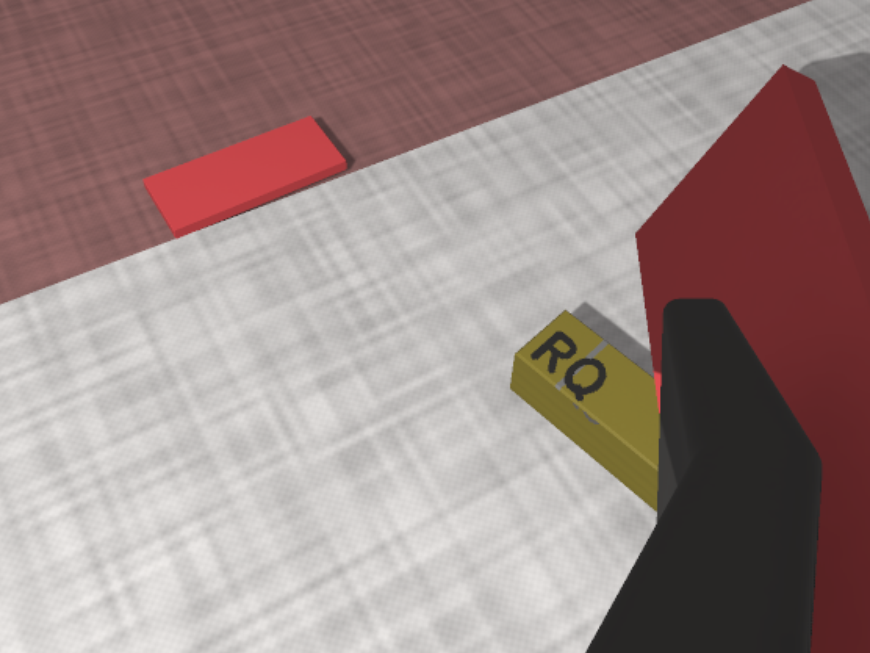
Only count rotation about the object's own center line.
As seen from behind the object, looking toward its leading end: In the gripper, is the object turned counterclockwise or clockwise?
clockwise
